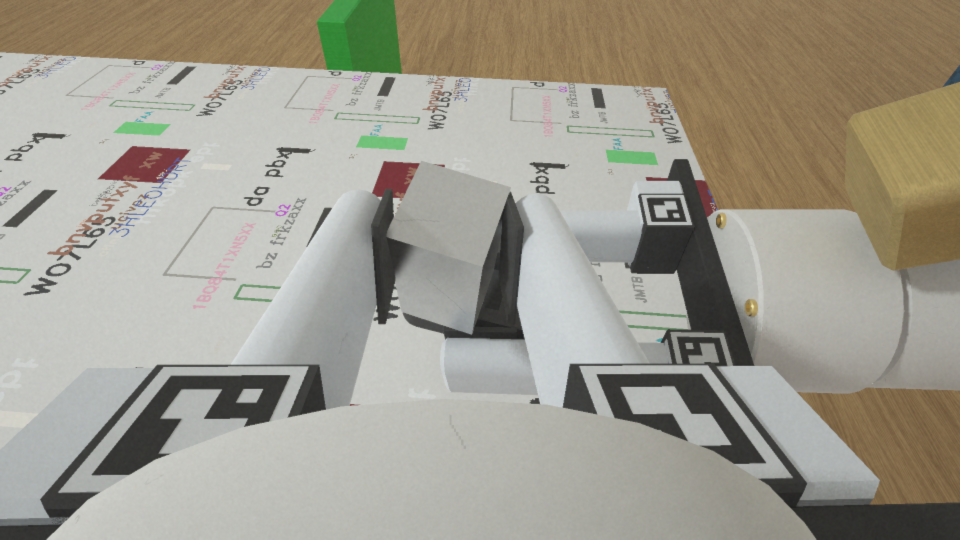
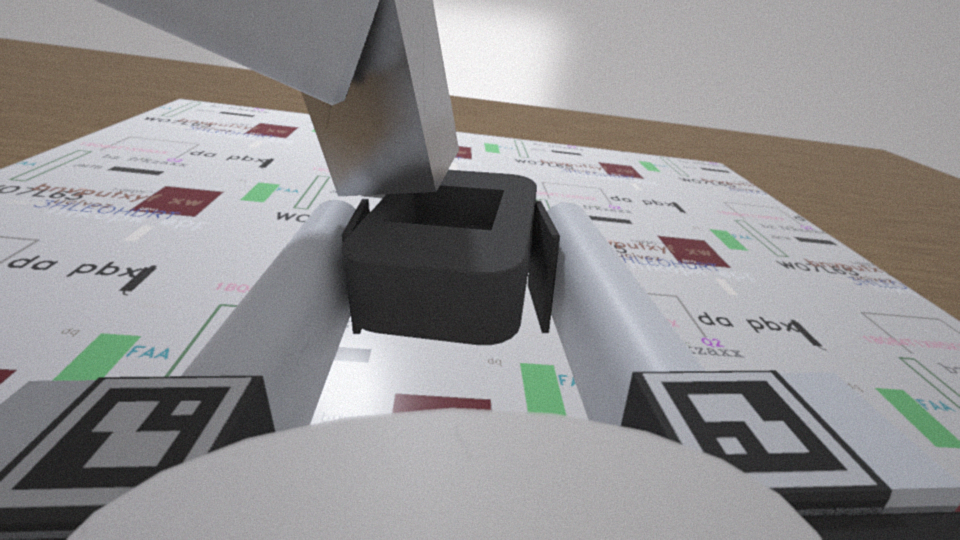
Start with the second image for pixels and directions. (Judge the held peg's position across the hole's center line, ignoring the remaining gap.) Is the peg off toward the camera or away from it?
away
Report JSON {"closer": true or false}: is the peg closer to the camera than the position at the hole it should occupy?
{"closer": false}
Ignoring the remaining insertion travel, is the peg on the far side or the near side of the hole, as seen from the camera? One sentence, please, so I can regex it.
It is on the far side.
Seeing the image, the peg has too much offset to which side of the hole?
The left
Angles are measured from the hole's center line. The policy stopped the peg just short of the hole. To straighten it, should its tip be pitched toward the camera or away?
Its tip should be pitched toward the camera.
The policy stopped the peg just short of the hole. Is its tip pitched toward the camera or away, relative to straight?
Its tip is pitched away from the camera.
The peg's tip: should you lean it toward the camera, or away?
toward
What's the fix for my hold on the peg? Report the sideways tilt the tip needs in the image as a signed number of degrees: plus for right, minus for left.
-10°
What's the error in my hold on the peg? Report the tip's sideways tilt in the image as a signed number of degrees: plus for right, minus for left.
10°
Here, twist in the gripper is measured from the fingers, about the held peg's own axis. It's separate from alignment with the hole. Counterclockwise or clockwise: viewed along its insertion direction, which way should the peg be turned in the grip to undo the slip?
It should be turned counterclockwise in the grip.
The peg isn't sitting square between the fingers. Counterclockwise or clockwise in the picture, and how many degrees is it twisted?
Clockwise, 19°
